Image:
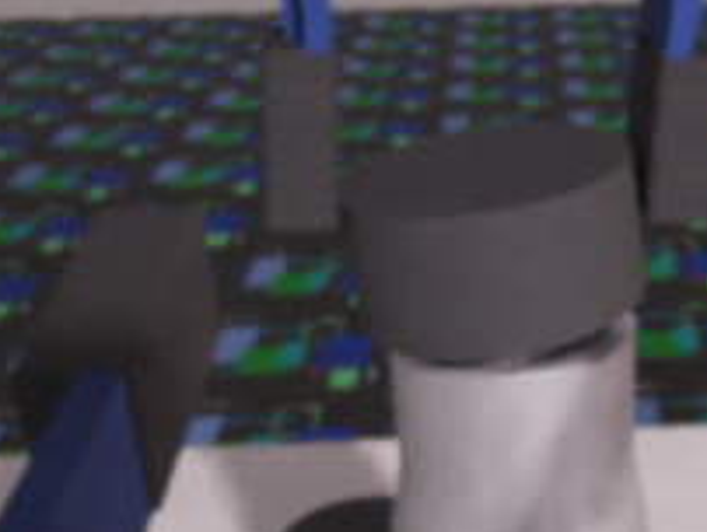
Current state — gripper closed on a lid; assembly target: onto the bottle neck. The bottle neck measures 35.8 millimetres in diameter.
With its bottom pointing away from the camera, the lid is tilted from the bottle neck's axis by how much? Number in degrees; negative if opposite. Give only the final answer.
-1

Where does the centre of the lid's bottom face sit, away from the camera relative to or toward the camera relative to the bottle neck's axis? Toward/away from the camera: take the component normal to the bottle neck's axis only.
toward

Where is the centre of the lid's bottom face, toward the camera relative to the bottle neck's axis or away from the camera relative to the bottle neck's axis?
toward

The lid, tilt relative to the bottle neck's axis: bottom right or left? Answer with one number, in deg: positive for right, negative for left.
+6
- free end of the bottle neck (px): (511, 321)
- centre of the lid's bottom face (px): (503, 298)
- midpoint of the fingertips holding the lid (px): (488, 208)
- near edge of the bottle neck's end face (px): (514, 373)
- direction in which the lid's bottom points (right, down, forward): [0.12, 0.91, 0.39]
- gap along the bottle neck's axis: 5.9 mm
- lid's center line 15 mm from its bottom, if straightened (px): (499, 197)
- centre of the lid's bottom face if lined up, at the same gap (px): (510, 284)
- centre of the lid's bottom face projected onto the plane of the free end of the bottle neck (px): (505, 336)
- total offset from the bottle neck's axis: 5.2 mm
